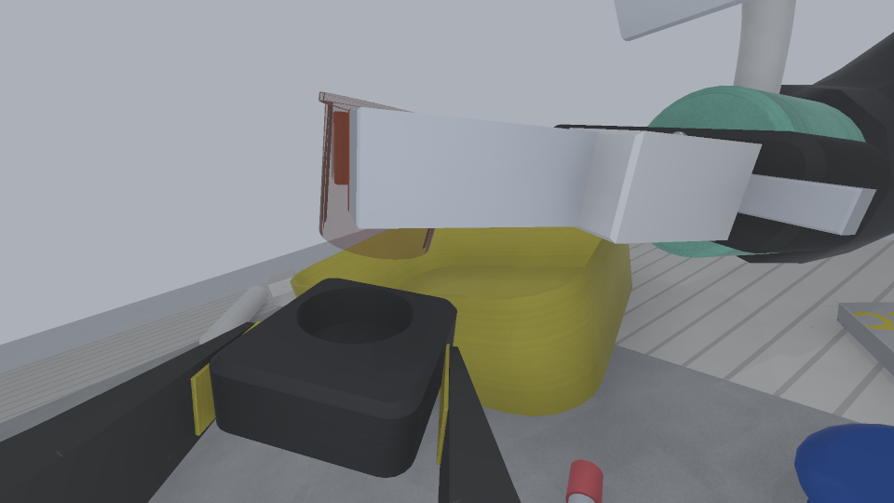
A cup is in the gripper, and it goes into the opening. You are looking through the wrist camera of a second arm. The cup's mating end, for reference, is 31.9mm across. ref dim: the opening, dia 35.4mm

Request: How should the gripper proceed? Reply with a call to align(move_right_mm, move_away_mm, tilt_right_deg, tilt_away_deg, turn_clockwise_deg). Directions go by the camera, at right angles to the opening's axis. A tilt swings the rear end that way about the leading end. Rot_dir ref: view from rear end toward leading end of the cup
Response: align(-4.8, -1.0, -7, 4, 0)
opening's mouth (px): (357, 311)
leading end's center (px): (376, 235)
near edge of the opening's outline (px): (354, 343)
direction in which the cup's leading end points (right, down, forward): [-0.22, 0.90, 0.36]
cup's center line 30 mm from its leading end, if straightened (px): (380, 127)
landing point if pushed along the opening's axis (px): (373, 309)
